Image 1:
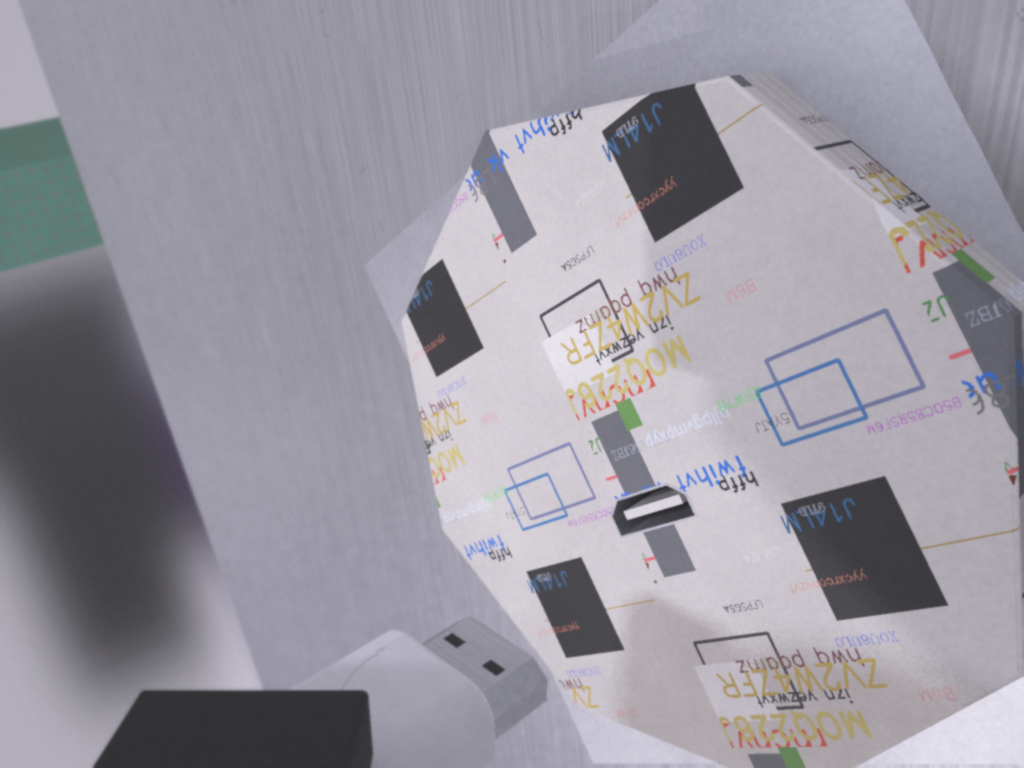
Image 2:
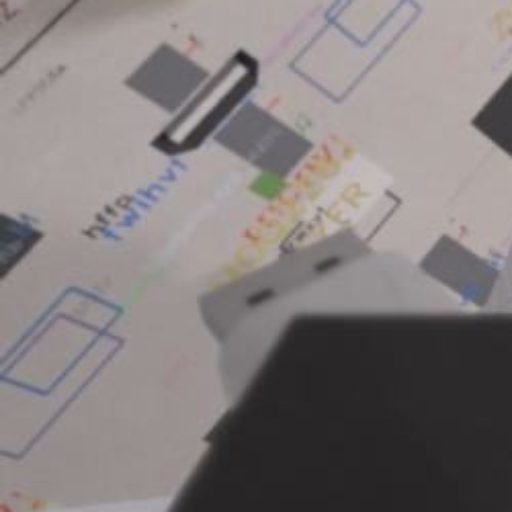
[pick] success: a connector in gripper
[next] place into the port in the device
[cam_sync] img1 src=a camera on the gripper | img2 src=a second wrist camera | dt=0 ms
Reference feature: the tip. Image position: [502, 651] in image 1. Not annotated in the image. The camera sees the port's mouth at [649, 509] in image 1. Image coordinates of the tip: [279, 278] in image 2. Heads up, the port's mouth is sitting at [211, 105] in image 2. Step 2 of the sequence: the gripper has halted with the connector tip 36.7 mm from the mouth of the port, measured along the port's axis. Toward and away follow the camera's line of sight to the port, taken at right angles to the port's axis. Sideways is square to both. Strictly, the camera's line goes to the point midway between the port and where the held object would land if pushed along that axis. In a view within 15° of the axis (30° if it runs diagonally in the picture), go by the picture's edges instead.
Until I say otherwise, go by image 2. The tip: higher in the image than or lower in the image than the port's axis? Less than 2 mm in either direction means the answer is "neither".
neither
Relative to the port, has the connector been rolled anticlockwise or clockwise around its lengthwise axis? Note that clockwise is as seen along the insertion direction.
clockwise
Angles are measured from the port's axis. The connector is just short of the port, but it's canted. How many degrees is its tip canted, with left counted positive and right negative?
+2°
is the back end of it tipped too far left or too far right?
right
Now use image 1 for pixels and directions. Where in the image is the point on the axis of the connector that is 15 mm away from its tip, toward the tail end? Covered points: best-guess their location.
[395, 724]
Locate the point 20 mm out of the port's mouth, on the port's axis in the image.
[559, 568]
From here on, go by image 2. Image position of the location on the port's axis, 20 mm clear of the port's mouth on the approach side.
[274, 176]
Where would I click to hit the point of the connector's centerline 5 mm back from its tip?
[302, 304]
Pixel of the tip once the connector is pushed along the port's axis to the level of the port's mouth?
[159, 124]
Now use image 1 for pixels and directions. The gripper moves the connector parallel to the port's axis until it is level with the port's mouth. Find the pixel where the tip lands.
[683, 523]
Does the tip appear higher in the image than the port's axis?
no
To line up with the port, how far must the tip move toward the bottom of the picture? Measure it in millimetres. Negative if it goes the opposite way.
-4
